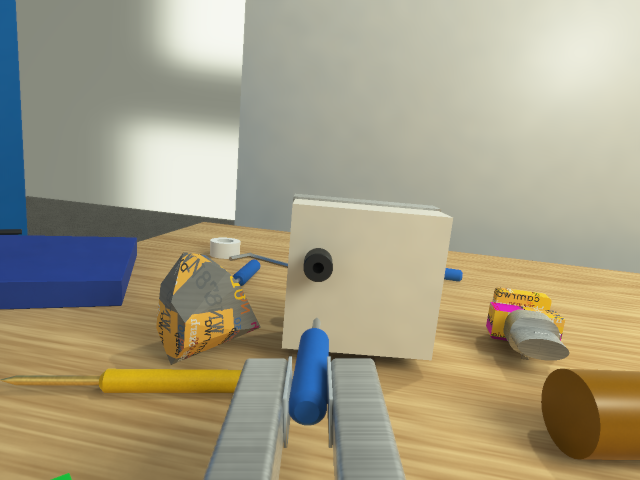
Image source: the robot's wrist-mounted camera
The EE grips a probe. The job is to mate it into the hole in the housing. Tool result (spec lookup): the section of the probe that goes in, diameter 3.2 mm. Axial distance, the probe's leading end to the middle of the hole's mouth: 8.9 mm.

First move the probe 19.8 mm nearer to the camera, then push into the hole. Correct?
No. Tilt the probe's tail end 2 deg to the right, pivoting on its leading end. Then make that move, and guide it straight in.

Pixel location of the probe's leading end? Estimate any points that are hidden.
x=317, y=317

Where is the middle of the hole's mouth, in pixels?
x=318, y=268

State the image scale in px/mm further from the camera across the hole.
2.2

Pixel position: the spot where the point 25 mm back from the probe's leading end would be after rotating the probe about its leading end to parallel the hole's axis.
x=316, y=343

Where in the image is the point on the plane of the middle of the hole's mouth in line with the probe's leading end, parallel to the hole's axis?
x=317, y=310
